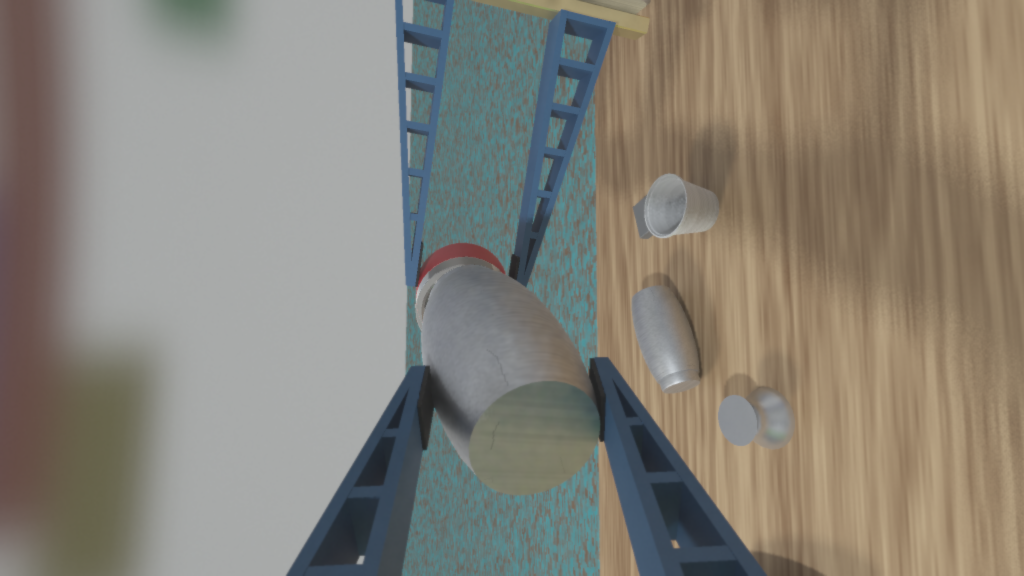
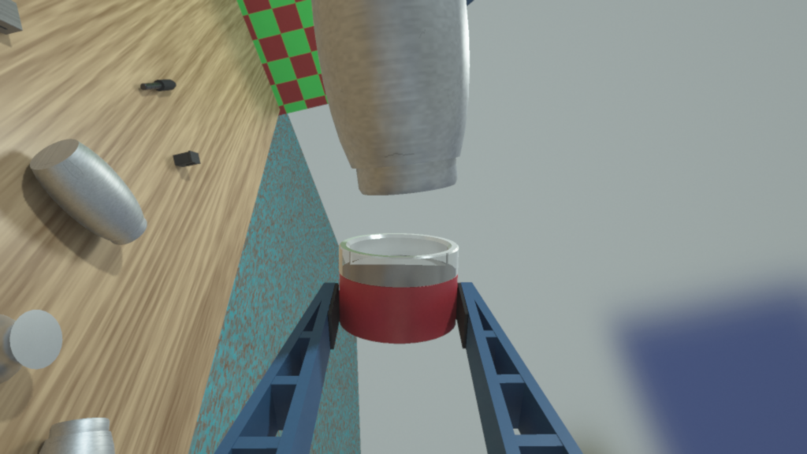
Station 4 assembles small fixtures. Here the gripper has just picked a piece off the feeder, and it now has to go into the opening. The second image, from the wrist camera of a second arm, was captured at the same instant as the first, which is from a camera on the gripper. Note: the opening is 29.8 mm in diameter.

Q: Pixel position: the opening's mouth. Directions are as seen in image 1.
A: x=465, y=311

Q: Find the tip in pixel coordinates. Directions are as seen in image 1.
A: x=468, y=301

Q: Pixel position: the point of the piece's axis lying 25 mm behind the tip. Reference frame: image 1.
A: x=485, y=337

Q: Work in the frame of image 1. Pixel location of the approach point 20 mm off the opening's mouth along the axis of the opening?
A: x=469, y=337

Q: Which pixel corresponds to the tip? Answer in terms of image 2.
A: x=408, y=187

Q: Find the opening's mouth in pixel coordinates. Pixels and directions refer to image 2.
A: x=399, y=243

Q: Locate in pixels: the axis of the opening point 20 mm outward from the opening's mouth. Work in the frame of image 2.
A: x=400, y=177

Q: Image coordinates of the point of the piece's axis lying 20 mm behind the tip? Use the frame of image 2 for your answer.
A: x=400, y=111

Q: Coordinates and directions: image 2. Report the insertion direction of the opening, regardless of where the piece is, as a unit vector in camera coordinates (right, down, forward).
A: [-0.02, 0.99, 0.17]

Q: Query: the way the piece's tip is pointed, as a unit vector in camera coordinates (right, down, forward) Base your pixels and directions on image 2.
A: [0.11, 0.97, 0.20]

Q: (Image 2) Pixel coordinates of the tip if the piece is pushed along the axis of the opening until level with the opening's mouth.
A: x=407, y=252

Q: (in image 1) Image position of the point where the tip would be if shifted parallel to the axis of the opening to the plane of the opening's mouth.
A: x=465, y=280

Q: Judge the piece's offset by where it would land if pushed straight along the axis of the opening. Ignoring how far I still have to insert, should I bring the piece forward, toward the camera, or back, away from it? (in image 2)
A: I should bring it back.

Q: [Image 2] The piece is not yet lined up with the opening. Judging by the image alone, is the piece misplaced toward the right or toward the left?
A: Toward the right

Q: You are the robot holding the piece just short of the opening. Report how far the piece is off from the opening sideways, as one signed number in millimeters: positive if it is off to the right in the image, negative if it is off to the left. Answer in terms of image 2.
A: +2.5 mm

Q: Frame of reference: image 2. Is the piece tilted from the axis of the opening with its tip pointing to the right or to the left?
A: Right

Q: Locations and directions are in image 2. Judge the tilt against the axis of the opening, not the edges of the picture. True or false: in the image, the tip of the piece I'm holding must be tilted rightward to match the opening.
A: False

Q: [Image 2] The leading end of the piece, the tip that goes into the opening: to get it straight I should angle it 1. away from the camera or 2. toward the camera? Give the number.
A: 2

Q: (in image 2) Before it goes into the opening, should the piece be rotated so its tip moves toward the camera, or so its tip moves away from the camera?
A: It should be rotated so its tip moves toward the camera.

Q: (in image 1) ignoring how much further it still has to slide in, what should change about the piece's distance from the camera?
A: make it farther
